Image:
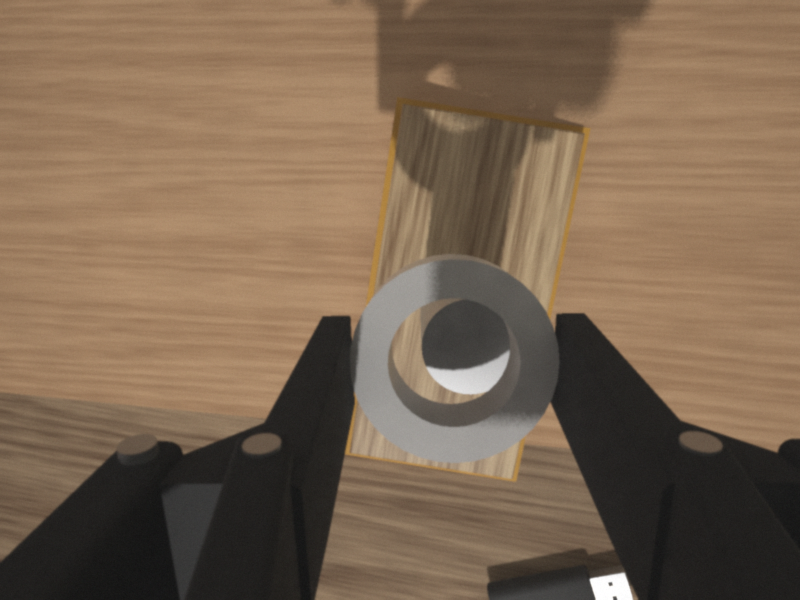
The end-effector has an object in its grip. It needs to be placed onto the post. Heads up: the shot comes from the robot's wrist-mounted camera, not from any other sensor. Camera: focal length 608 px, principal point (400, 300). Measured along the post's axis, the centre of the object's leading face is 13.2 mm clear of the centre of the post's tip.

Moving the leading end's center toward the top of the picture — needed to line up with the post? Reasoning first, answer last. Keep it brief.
Leading end at (450, 347), post at (470, 347)
Gap along the axis ≈ 13.2 mm
Pushed straight on, it lands at (447, 332)
Its miss has a component of 14.2 px toward the top of the picture
Scale that way ≈ 3.97 px/mm
Offset = 14.2 / 3.97 = 3.6 mm
So: No

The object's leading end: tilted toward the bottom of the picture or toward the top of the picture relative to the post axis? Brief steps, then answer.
Leading end at (450, 347)
10 mm back along its center line: (452, 357)
If it were straight, that would be at (453, 359)
The difference has a component of 1.9 px toward the top of the picture
At about 4.67 px/mm, that's 1.9 / 4.67 = 0.4 mm
Its tail end leans asin(0.4 / 10) = 2° that way, so its leading end points toward the bottom of the picture
So: Down

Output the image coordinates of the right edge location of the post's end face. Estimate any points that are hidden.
(520, 347)

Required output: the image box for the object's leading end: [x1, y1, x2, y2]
[358, 254, 544, 435]

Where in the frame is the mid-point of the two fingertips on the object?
(452, 360)

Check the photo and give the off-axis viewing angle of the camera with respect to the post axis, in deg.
16

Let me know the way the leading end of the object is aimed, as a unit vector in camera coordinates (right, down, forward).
[0.04, -0.15, 0.99]
